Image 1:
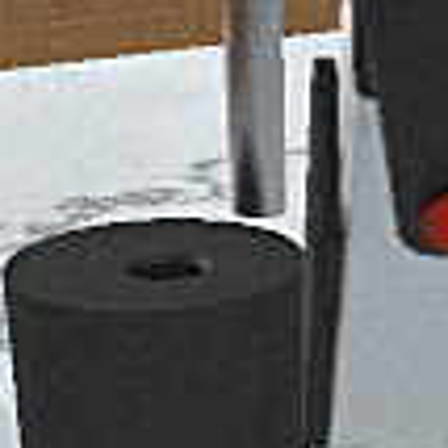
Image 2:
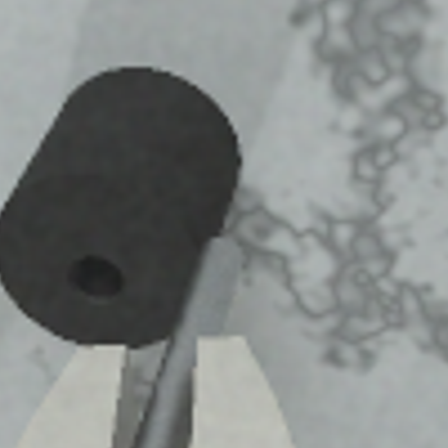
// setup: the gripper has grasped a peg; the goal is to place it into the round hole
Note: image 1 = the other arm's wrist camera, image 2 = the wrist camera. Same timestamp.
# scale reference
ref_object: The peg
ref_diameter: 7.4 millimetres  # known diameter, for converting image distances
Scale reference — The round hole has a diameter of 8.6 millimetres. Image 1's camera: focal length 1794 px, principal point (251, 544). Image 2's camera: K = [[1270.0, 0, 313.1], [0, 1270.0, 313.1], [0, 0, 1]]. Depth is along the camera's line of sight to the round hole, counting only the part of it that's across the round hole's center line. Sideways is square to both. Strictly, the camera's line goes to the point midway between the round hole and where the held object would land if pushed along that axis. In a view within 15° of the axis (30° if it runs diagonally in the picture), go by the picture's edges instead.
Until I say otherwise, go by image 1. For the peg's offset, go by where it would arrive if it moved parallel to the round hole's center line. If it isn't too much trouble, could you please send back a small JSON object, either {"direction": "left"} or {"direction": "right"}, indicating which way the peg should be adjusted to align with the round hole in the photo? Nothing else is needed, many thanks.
{"direction": "left"}

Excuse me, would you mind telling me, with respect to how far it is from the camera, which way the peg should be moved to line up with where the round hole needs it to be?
Nearer the camera

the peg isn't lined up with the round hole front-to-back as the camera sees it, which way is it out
back, away from the camera

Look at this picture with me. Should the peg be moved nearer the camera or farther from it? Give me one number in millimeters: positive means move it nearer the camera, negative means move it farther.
+20.3 mm
